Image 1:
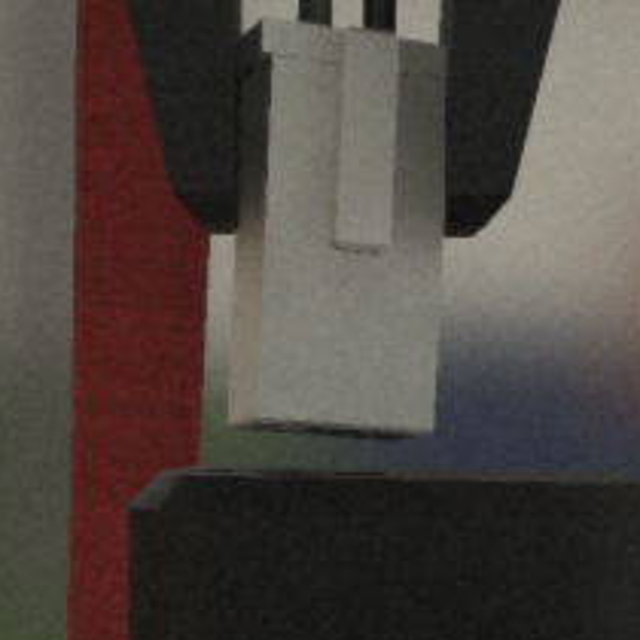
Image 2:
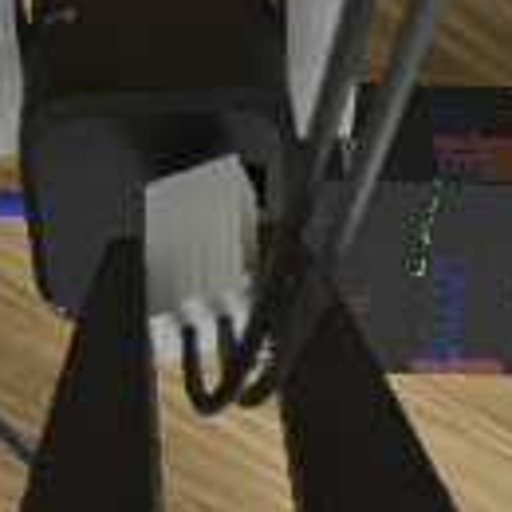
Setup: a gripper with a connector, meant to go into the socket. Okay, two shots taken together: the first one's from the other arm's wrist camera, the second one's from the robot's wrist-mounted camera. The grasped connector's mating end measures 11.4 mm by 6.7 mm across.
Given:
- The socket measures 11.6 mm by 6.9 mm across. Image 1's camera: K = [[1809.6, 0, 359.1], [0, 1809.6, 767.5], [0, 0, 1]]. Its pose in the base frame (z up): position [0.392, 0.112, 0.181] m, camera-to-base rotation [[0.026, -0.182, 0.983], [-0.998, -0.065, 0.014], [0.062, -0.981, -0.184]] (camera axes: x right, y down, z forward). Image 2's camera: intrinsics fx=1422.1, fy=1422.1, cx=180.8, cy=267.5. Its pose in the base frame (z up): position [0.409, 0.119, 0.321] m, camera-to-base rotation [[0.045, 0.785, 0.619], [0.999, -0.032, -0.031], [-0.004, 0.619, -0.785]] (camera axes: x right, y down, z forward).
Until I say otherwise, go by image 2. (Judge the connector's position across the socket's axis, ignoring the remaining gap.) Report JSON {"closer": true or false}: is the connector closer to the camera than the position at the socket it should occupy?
{"closer": true}
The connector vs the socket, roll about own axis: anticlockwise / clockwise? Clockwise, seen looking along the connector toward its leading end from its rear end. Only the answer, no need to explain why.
anticlockwise
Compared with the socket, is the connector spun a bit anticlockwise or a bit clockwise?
anticlockwise
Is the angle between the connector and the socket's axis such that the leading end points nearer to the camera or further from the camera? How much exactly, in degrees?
5° nearer
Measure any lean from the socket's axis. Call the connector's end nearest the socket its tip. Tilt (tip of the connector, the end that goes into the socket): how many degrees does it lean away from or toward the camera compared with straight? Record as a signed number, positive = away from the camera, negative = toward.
-5°
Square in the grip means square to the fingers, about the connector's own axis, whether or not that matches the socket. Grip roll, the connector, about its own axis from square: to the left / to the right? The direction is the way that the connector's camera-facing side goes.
left
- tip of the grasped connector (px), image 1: [329, 432]
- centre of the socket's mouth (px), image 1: [295, 472]
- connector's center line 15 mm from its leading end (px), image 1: [340, 187]
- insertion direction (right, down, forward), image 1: [-0.02, 0.98, 0.18]
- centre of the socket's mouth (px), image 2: [219, 189]
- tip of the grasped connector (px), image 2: [201, 187]
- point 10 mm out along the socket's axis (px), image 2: [224, 238]
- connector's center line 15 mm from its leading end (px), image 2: [204, 273]
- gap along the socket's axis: 2.6 mm
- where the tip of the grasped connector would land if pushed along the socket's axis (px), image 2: [200, 175]
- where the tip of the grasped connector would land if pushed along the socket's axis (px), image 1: [328, 474]
